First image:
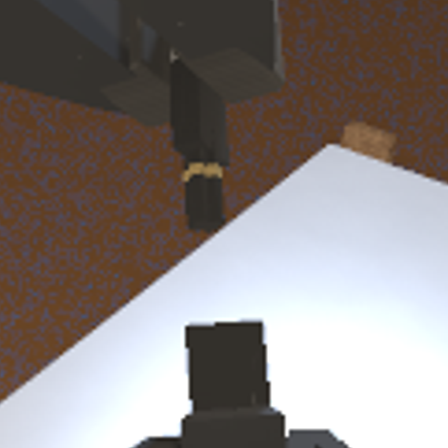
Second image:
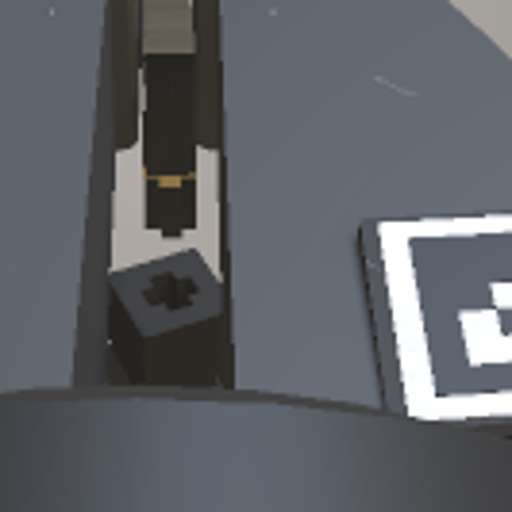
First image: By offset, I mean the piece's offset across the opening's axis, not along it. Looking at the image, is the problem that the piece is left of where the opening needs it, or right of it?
It's left of it.
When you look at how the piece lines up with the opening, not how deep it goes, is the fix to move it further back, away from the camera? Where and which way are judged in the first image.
Yes
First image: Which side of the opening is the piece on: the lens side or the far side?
the lens side
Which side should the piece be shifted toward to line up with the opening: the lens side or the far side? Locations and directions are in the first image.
the far side
